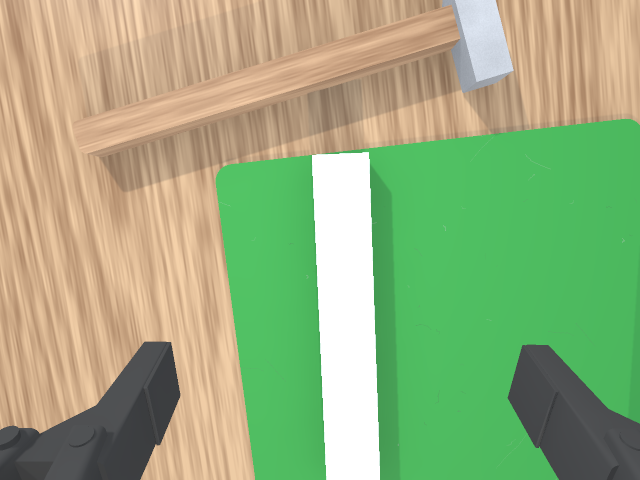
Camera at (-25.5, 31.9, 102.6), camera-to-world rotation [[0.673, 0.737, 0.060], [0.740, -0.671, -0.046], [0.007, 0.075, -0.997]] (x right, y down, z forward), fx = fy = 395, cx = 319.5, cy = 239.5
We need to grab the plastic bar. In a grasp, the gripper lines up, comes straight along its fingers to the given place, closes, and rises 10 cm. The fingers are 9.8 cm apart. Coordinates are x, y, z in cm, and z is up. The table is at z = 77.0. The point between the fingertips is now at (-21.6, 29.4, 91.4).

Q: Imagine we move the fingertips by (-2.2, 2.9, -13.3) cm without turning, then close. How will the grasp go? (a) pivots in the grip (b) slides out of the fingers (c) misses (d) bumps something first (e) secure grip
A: e
